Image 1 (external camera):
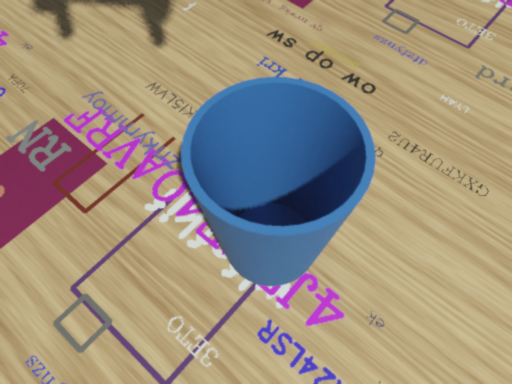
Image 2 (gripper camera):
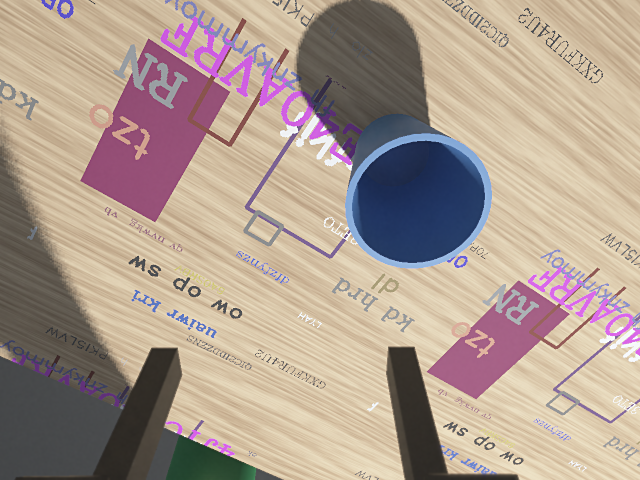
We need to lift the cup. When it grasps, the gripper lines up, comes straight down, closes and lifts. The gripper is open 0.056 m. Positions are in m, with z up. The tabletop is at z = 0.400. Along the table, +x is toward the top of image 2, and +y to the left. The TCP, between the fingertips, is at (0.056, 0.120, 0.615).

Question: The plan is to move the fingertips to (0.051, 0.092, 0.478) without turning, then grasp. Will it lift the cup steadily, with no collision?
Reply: Yes

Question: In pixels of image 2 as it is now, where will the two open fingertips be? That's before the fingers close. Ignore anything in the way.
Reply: (300, 192) and (407, 192)

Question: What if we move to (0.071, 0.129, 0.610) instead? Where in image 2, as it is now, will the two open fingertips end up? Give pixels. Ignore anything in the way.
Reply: (143, 305) and (354, 304)

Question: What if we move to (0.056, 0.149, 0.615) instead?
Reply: (75, 361) and (282, 360)

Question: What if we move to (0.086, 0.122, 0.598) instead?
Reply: (176, 233) and (380, 232)
